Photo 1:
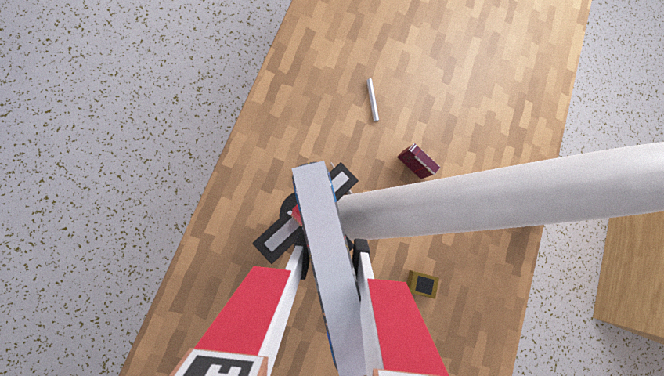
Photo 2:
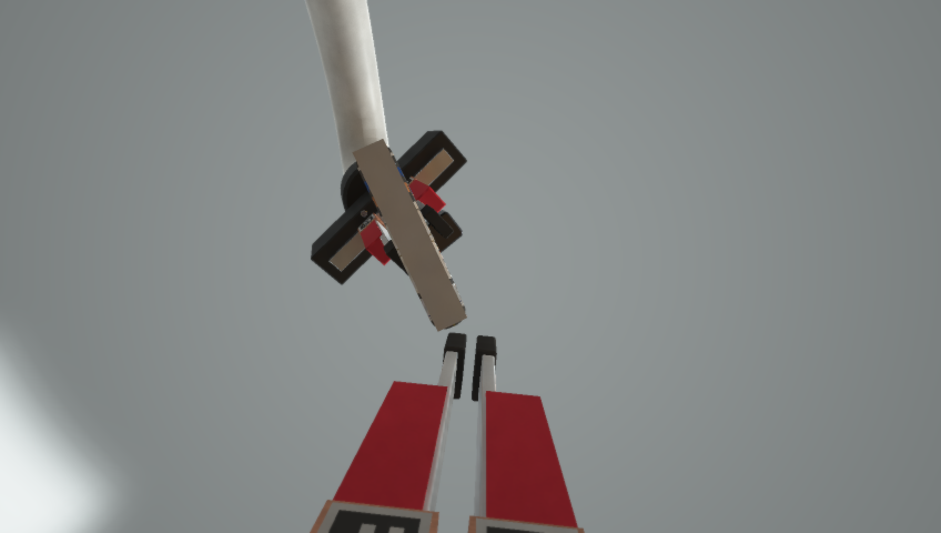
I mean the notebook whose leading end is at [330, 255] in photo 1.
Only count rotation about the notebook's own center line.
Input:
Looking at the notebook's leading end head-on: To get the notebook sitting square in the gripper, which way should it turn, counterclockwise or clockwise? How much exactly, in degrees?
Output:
counterclockwise, 19.8 degrees
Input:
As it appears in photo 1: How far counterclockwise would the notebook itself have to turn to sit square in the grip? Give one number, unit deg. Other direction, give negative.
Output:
-19.8
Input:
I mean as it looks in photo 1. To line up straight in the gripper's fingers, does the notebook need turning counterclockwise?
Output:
no
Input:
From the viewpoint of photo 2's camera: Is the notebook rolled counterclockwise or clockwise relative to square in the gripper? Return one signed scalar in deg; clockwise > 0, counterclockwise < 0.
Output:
19.8
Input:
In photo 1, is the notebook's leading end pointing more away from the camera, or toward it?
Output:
away
